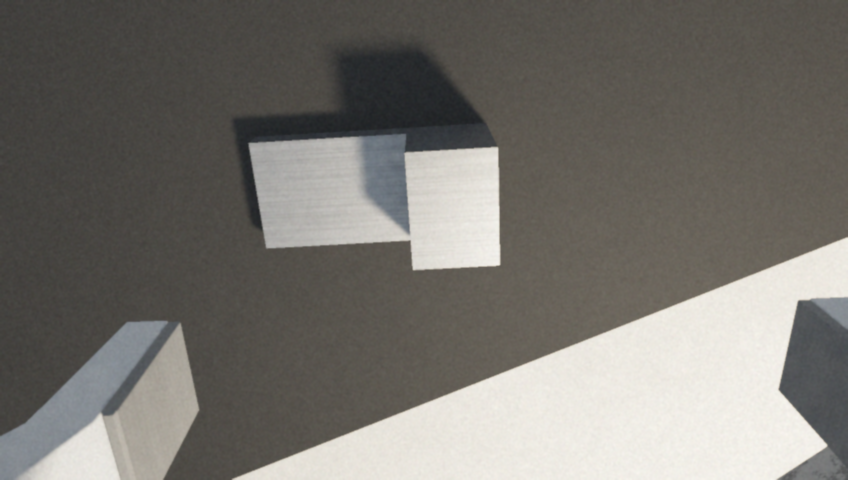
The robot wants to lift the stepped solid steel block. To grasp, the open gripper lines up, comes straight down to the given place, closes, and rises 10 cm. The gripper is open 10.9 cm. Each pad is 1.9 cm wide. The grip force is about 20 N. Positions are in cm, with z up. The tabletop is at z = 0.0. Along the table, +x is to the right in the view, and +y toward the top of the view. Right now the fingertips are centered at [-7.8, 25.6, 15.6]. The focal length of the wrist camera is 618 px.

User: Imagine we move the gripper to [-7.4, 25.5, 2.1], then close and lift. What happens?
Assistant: It's held firmly, and lifts cleanly.

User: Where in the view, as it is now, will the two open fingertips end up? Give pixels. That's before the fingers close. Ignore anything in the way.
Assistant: [319, 168] and [602, 157]

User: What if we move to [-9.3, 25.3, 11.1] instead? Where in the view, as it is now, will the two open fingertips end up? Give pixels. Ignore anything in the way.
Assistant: [190, 273] and [623, 258]

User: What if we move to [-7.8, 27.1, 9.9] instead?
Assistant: [257, 190] and [678, 174]

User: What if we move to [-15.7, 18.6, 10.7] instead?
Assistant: [12, 470] and [377, 458]

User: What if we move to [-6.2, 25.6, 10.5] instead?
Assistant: [318, 255] and [739, 239]

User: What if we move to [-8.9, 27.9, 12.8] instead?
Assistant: [167, 195] and [686, 176]
